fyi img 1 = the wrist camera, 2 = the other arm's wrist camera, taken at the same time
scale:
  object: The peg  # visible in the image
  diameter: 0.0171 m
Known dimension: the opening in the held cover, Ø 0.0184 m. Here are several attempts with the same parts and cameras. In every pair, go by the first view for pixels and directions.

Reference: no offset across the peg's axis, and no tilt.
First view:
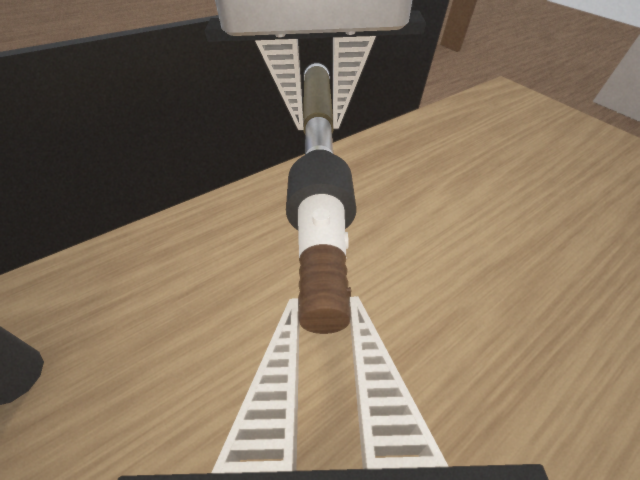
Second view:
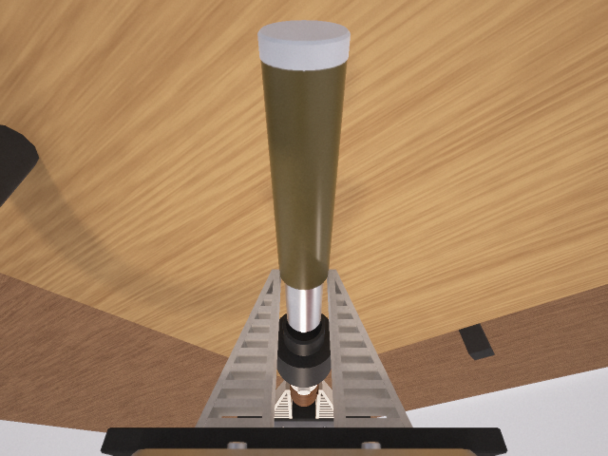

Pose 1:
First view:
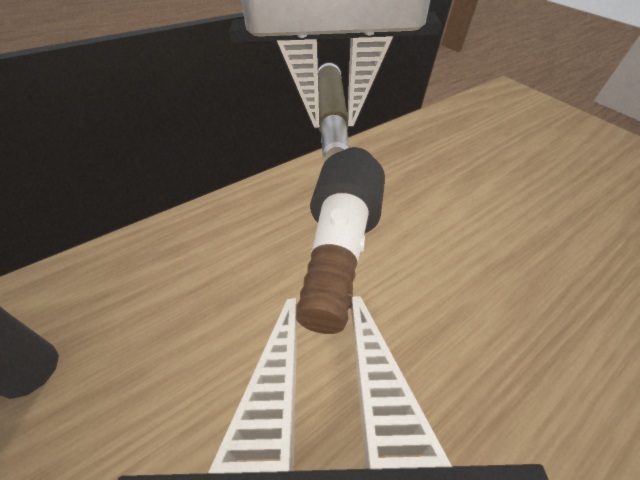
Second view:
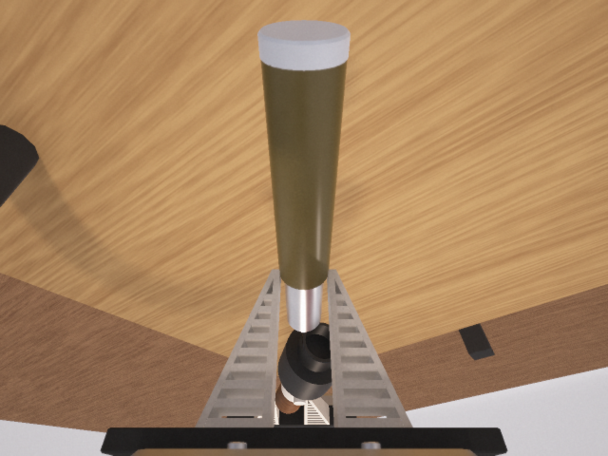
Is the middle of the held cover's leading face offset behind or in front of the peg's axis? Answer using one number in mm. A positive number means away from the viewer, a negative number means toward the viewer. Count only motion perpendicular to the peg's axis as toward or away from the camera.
-3.2

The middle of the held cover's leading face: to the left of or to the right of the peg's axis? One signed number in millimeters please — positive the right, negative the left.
10.3

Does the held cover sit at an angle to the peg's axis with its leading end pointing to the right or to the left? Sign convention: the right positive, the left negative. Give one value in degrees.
13

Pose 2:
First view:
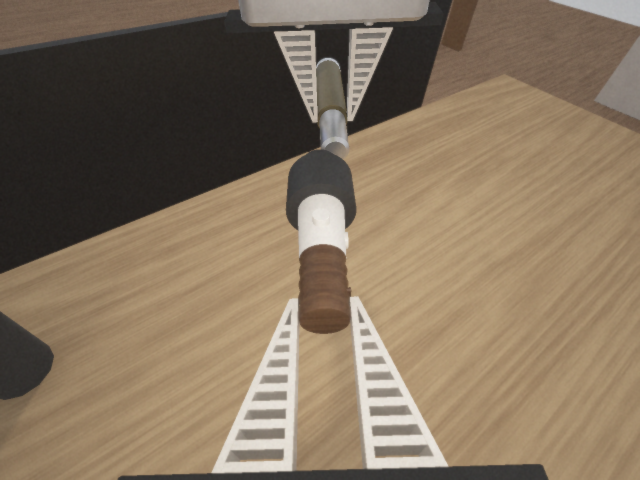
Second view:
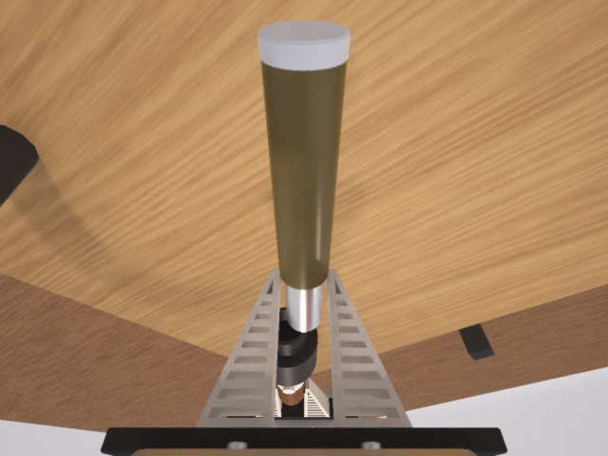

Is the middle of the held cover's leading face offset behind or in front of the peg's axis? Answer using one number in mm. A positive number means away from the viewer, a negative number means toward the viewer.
1.9

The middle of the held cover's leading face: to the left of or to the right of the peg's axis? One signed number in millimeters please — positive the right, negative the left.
-9.5

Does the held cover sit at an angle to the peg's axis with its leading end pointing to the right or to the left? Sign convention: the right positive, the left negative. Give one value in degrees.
0

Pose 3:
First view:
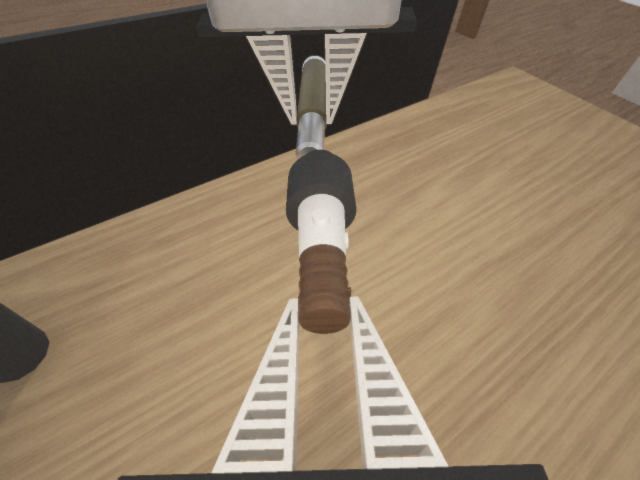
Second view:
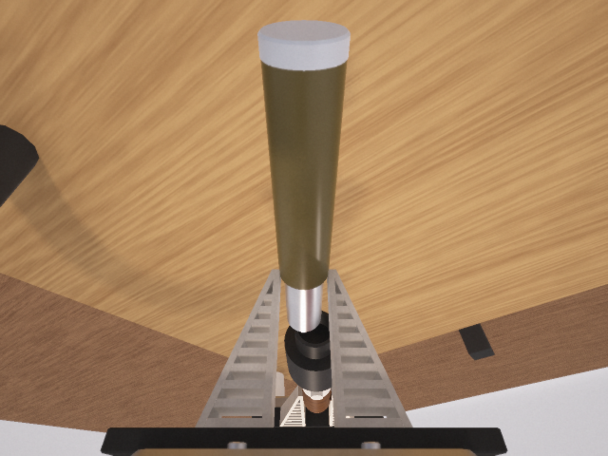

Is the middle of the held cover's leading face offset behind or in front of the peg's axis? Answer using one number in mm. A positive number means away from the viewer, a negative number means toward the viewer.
-0.3

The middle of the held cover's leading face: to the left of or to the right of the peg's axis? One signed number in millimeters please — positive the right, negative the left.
5.9

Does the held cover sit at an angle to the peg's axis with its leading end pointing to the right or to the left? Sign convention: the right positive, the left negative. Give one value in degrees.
-2

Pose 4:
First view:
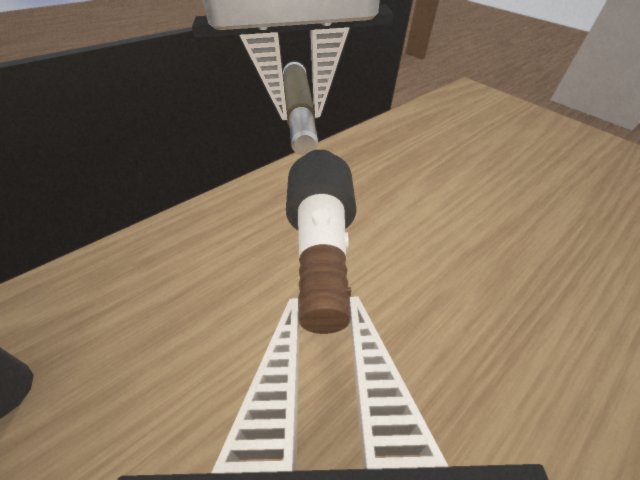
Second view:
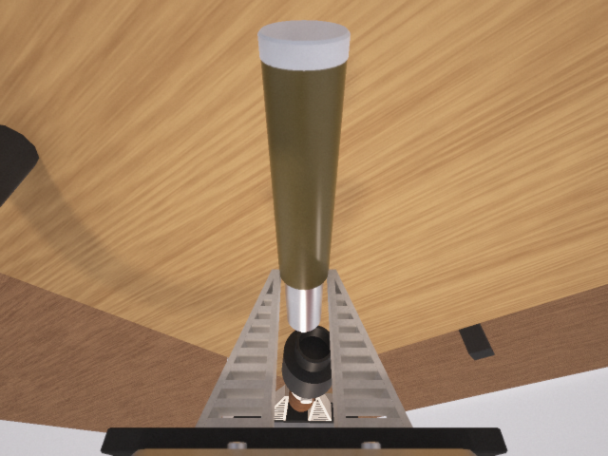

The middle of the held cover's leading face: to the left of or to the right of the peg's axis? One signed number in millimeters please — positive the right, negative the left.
6.4

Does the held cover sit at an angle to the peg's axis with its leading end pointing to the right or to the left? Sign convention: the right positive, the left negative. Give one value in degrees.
5
